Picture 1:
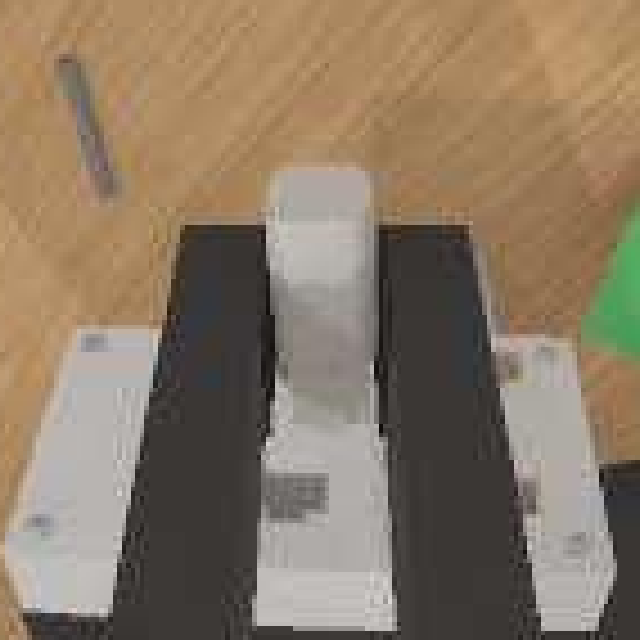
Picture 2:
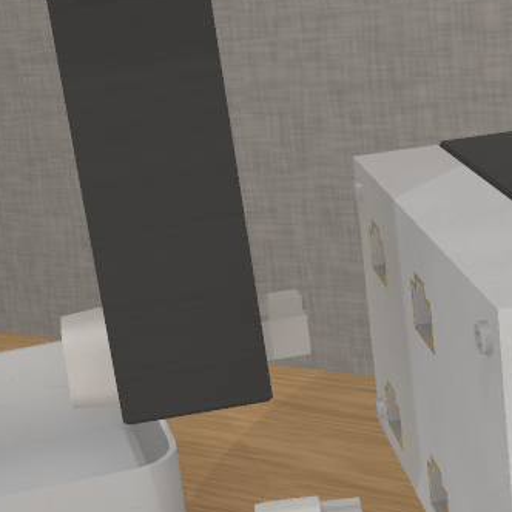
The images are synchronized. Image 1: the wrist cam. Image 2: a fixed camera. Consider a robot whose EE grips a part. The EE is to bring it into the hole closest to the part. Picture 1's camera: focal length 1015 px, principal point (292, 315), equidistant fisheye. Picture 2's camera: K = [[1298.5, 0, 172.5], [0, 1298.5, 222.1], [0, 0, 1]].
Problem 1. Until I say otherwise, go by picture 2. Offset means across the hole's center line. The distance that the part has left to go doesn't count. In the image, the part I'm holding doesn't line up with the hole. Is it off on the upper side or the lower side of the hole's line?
upper
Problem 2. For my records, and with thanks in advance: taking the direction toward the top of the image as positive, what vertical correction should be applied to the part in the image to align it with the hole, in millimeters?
-1.4 mm
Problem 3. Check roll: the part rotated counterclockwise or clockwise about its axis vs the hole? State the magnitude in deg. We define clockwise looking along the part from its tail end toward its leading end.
Counterclockwise, 2°
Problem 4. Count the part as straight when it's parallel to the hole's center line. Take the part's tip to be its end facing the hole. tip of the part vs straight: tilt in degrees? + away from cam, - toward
+2°
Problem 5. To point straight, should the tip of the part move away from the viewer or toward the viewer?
toward
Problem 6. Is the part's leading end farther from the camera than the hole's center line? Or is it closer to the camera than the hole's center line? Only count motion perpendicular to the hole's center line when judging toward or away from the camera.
Farther
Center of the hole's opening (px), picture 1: (287, 492)
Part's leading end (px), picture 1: (331, 410)
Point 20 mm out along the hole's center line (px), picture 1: (284, 406)
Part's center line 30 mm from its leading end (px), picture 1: (322, 251)
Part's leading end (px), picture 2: (303, 324)
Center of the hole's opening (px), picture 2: (422, 315)
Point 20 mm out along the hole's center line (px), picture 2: (299, 333)
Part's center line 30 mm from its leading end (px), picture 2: (124, 352)
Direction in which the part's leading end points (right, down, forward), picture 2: [0.99, -0.15, 0.05]
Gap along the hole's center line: 18.3 mm
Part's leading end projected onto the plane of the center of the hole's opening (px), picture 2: (412, 308)
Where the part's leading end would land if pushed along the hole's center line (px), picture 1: (331, 488)
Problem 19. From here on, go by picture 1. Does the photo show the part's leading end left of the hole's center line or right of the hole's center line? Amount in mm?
Right, 7.3 mm
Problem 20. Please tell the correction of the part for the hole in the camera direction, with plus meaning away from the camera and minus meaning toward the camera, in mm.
-0.7 mm
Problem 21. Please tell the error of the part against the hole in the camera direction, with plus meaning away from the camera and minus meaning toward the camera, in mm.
+0.7 mm
